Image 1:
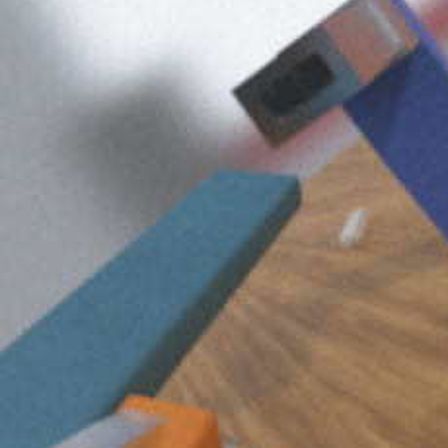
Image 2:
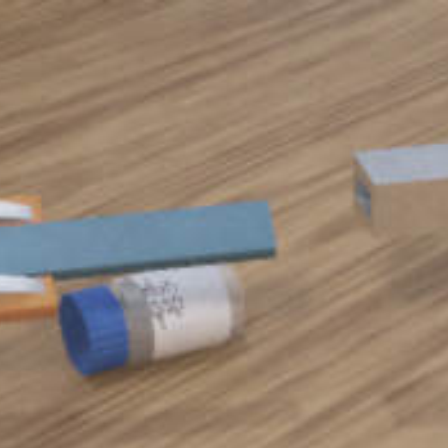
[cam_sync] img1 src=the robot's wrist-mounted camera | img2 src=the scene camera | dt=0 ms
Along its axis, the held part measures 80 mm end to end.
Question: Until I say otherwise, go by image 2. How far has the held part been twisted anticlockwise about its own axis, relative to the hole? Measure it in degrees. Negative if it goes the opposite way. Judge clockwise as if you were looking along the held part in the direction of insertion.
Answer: -36
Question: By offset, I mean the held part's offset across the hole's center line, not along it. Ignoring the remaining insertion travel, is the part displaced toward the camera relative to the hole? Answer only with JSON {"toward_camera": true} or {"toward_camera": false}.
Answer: {"toward_camera": false}
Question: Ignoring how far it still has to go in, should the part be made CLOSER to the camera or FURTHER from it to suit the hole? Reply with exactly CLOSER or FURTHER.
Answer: CLOSER
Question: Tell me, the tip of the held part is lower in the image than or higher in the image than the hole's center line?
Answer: Lower
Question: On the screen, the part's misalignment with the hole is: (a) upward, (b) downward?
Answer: (b) downward
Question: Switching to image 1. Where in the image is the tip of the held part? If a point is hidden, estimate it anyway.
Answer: (258, 188)
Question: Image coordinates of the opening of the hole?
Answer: (295, 88)
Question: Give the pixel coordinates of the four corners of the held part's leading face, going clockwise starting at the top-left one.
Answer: (215, 168), (300, 176), (302, 207), (218, 199)
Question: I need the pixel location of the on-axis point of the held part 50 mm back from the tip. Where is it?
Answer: (110, 341)
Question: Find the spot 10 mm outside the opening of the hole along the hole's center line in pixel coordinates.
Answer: (279, 101)
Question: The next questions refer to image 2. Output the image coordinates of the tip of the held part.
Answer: (271, 229)
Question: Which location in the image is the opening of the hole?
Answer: (363, 195)
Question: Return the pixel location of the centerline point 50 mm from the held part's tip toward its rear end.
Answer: (85, 248)
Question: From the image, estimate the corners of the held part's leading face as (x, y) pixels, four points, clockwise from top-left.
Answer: (267, 198), (277, 248), (275, 259), (265, 210)
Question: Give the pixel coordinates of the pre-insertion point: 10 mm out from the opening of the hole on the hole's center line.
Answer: (326, 199)
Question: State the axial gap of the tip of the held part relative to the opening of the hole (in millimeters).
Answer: 23.5 mm
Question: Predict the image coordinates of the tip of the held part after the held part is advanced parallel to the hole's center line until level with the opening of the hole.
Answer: (357, 220)
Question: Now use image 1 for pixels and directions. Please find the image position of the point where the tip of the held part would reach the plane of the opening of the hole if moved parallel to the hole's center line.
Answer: (298, 146)
